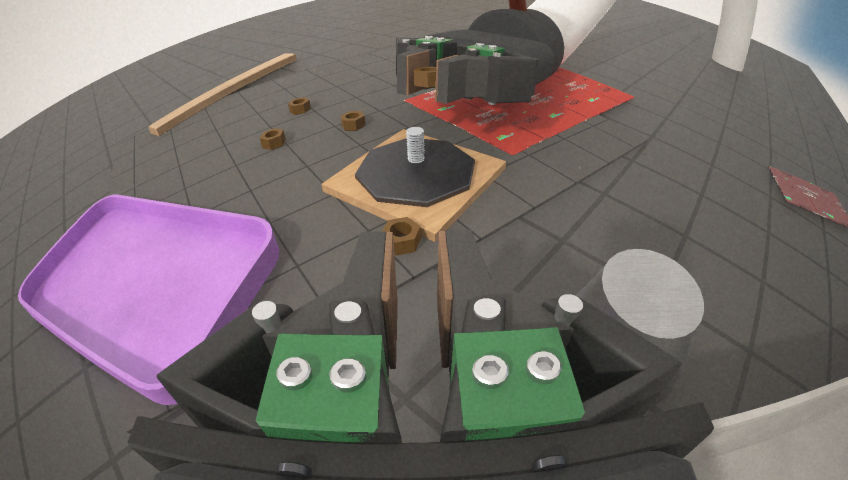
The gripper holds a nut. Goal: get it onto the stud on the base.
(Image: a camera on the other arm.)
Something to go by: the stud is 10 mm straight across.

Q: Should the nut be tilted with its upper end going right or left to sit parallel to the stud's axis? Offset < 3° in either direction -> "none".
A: none
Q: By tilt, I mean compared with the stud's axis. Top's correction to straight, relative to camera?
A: 8° toward the camera.
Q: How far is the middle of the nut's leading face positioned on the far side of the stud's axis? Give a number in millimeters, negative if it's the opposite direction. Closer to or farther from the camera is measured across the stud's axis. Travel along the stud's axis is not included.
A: +13.6
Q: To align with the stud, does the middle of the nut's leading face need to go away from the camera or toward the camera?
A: toward
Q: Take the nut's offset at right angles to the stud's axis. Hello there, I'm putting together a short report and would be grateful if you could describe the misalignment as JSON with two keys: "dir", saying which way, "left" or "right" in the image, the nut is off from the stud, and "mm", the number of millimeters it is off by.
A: {"dir": "right", "mm": 9.0}
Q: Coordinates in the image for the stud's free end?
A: (415,130)
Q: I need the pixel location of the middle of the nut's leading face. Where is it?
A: (429,84)
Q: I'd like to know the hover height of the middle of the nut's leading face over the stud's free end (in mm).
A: 22.1 mm
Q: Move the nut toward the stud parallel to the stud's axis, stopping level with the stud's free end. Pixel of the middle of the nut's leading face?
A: (430,119)
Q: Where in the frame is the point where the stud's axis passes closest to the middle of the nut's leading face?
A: (413,93)
